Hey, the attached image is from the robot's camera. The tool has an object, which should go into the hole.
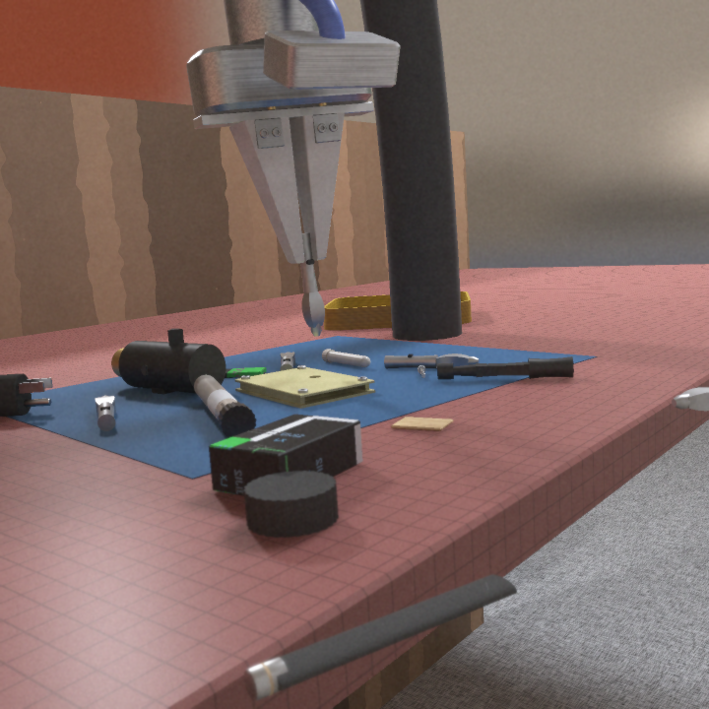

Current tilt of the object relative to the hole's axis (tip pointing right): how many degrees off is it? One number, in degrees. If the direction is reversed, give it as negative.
4
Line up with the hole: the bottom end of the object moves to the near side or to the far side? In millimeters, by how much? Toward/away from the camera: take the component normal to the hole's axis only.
Can't tell exactly from this view: probably between 13.0 mm to the near side and 3.0 mm to the far side. I'd look again from closer, or from another side.
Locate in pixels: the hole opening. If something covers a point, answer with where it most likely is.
[314, 376]
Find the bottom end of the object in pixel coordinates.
[317, 335]
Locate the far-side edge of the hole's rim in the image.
[314, 375]
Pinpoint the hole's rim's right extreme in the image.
[321, 376]
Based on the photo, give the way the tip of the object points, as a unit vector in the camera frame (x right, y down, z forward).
[0.13, 0.97, 0.19]
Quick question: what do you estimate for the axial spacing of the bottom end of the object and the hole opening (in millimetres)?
25.7
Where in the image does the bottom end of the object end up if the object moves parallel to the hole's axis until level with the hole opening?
[319, 373]
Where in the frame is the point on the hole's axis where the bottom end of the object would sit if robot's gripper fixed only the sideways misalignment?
[312, 338]
